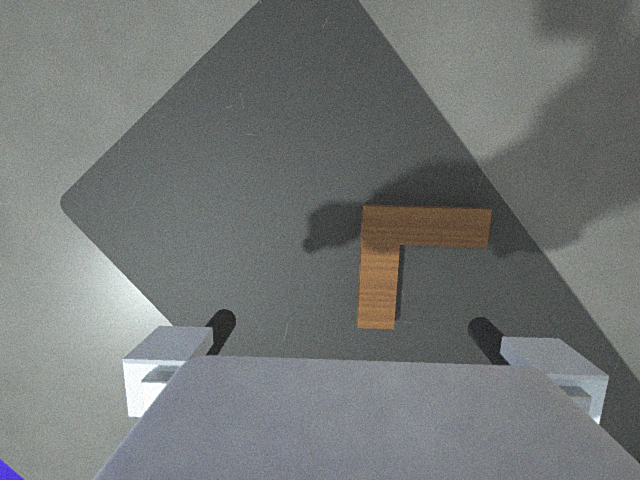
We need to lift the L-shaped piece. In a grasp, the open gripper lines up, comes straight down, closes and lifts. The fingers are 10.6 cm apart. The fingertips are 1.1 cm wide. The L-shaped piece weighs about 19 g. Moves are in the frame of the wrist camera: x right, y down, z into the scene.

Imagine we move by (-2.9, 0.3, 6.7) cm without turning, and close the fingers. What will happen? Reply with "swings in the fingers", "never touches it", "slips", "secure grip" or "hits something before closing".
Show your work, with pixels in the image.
Open fingertips: (217, 301) and (378, 306)
Their height above the table: 0.5 cm
Way in: a finger hits the L-shaped piece at (385, 315).
Answer: hits something before closing

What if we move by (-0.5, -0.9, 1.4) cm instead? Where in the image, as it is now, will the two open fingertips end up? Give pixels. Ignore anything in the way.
(233, 296) and (444, 302)

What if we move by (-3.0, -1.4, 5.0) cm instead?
(207, 278) and (381, 283)

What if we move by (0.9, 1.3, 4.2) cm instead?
(269, 324) and (452, 330)

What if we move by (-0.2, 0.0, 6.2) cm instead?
(256, 297) and (422, 302)
